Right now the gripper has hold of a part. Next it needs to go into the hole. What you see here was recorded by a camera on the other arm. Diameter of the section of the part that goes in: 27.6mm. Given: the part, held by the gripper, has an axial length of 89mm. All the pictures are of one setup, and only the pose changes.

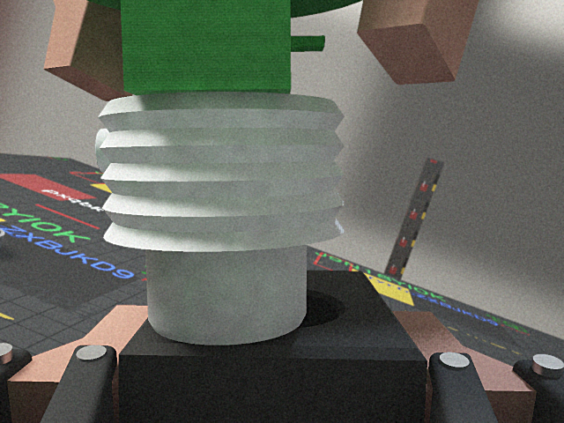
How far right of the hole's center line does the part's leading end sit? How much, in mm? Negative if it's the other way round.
-7.7
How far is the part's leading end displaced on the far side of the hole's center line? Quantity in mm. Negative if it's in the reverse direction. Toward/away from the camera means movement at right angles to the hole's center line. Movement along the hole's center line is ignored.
-11.0

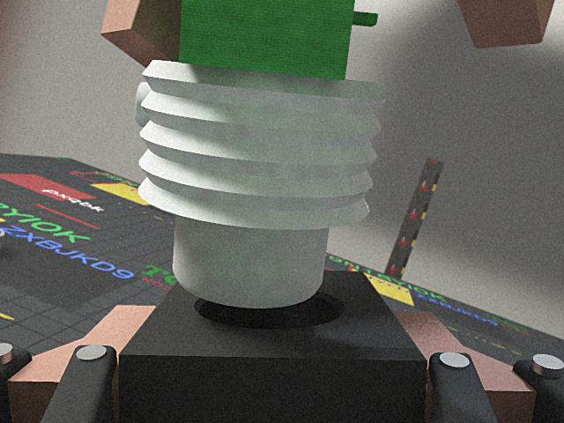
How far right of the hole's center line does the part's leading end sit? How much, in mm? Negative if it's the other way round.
-4.3
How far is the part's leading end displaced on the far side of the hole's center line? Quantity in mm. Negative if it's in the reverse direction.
-5.6

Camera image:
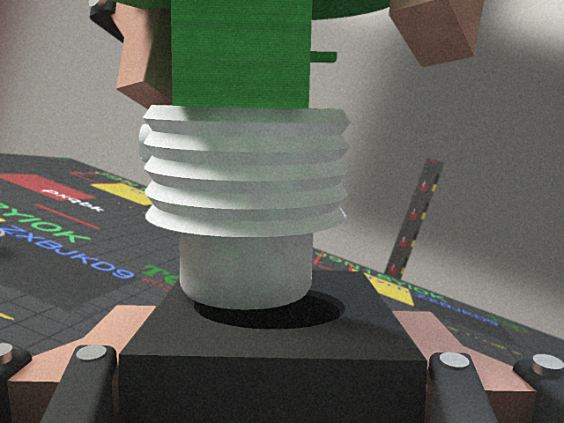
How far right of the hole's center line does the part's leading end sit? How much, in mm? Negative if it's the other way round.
-4.9
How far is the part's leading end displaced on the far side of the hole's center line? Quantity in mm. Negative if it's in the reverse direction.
7.5

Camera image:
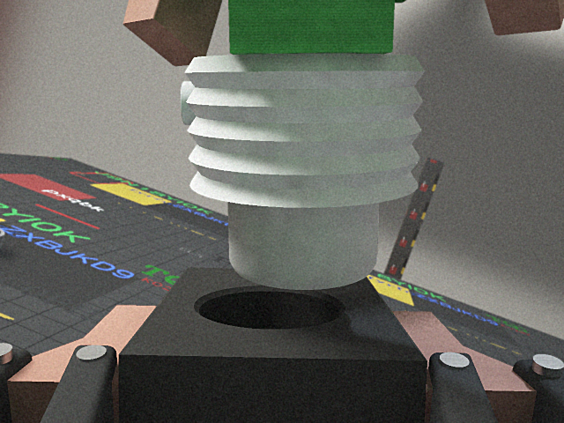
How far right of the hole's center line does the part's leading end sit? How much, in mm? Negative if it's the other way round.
6.2
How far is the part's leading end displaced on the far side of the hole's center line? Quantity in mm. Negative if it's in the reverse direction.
-3.9

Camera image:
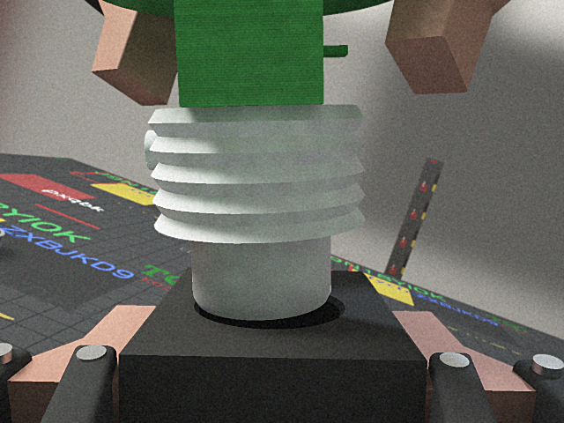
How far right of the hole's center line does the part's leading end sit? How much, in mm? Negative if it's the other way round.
-1.5
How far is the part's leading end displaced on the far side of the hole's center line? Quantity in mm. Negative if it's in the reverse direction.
1.9
